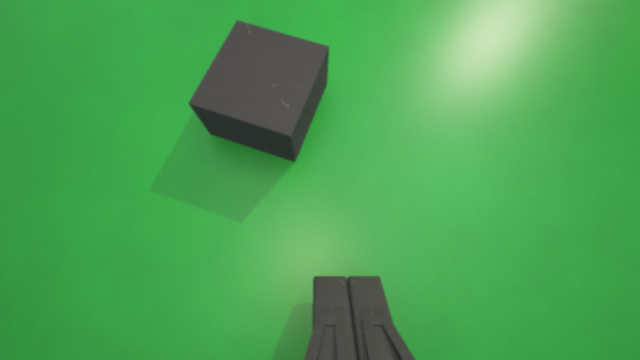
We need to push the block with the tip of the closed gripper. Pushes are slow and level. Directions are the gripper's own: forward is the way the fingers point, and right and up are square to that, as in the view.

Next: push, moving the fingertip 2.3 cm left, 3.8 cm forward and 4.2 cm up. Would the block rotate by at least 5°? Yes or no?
No

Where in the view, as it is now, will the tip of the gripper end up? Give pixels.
(283, 128)

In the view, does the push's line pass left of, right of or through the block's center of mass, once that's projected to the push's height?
Through it

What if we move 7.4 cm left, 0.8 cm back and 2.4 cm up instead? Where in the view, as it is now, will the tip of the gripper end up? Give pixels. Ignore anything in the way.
(68, 232)

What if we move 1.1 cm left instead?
(312, 284)

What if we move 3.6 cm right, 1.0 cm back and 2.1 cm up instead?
(491, 249)
